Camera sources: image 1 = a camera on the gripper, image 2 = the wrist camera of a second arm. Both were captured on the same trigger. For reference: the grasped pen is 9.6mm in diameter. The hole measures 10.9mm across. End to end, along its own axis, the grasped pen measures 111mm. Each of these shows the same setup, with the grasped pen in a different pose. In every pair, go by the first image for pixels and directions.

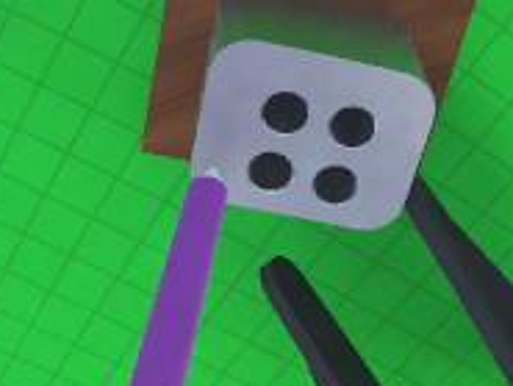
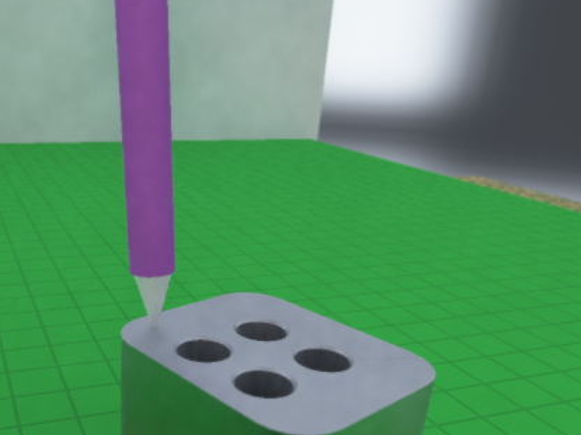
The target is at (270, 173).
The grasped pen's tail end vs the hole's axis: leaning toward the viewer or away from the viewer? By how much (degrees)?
0°
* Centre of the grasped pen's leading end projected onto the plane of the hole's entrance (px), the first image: (214, 168)

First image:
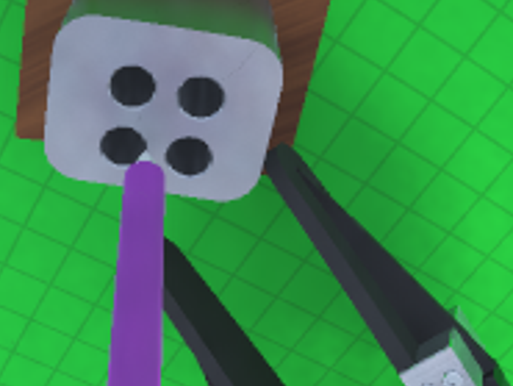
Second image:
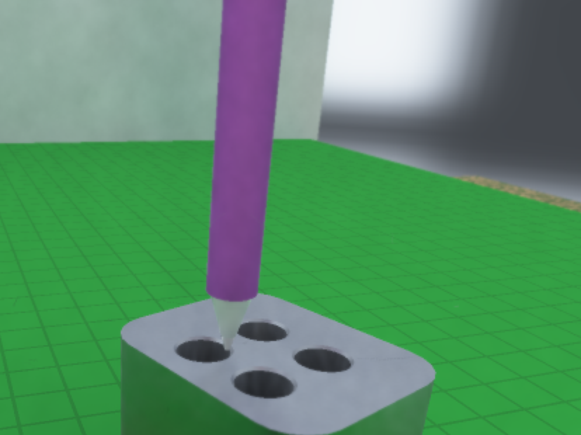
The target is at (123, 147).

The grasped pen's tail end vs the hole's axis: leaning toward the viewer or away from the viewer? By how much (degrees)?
Away, 2°
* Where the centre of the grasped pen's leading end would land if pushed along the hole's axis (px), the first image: (146, 148)

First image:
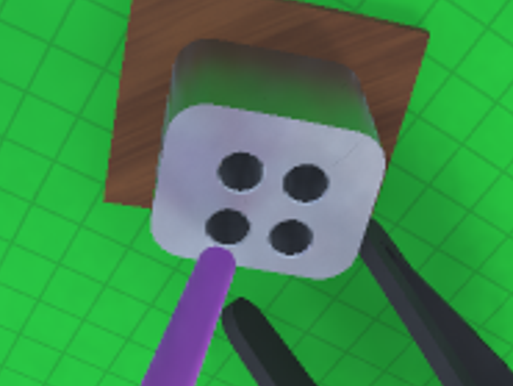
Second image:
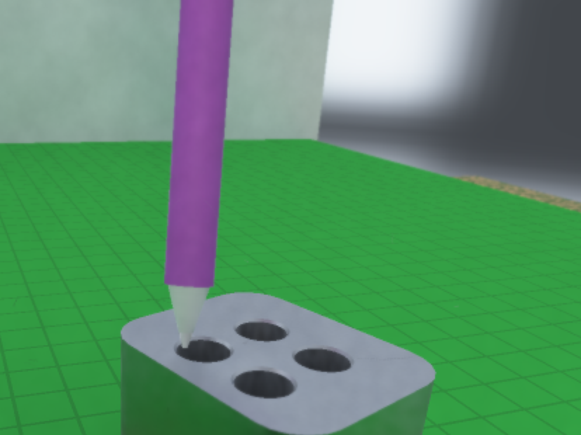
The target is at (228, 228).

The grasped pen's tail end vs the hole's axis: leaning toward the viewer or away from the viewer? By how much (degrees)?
Toward, 13°
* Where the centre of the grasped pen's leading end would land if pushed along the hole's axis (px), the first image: (223, 243)

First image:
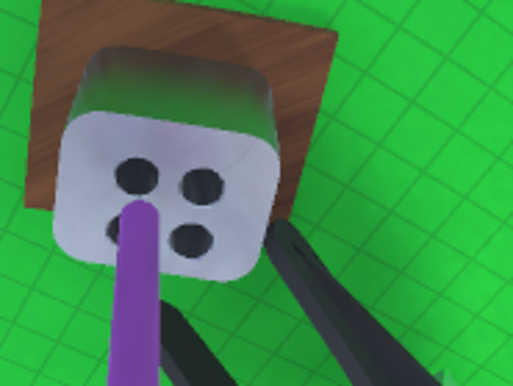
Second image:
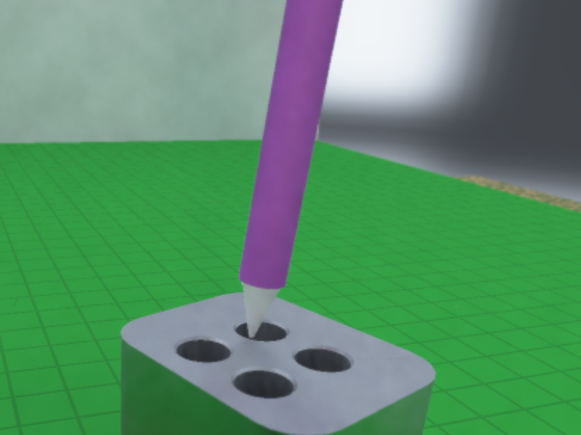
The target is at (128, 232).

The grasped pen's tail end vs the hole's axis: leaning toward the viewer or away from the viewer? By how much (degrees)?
Toward, 5°
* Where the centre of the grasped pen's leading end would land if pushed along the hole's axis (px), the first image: (140, 195)

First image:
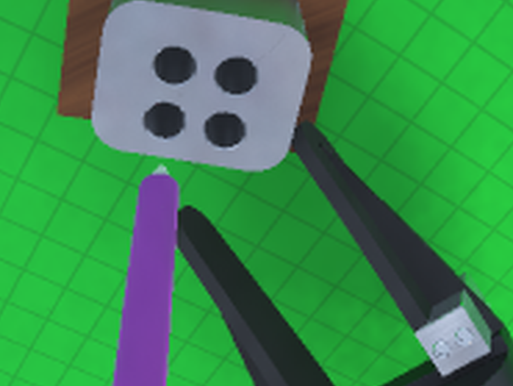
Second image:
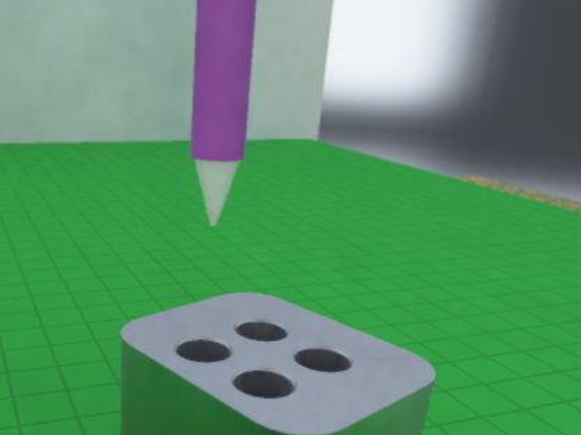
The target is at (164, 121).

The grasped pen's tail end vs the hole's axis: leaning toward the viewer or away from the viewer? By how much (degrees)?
0°
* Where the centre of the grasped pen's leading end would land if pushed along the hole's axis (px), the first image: (166, 121)
